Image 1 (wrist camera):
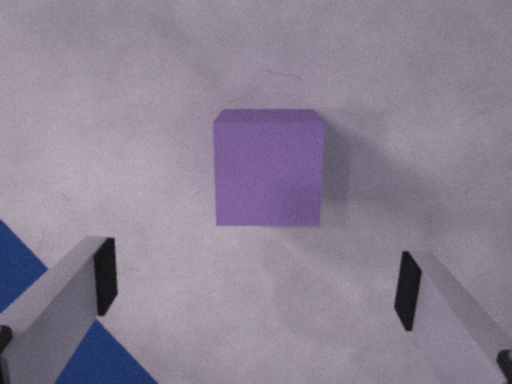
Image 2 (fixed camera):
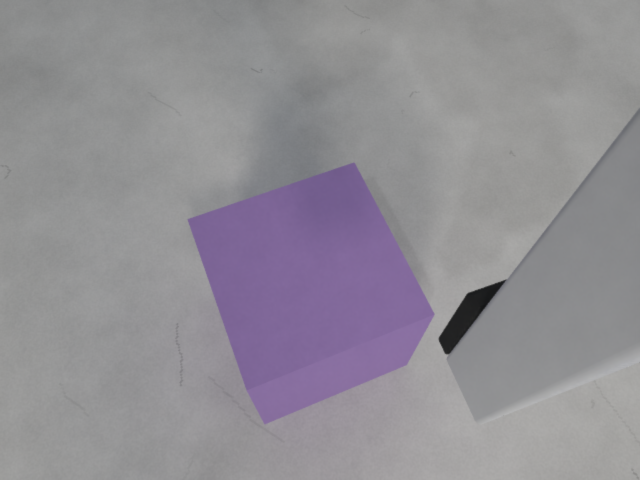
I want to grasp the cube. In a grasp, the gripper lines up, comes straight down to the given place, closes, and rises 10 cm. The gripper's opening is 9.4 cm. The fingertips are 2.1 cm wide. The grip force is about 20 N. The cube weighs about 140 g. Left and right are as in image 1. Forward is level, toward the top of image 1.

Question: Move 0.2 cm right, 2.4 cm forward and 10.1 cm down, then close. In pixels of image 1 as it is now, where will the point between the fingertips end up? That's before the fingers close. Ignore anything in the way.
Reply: (264, 142)

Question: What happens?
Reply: It's held firmly, and lifts cleanly.

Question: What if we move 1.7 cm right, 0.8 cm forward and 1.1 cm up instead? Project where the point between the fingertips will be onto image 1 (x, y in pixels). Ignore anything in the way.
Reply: (309, 267)

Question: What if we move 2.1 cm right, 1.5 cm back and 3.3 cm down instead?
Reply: (310, 267)

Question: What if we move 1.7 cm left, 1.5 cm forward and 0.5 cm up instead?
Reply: (203, 236)

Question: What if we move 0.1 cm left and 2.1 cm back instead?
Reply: (254, 325)

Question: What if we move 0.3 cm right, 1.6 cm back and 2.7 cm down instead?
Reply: (266, 276)

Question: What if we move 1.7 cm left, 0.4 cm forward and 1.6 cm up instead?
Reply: (197, 287)

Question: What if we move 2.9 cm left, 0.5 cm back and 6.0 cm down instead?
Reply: (197, 221)
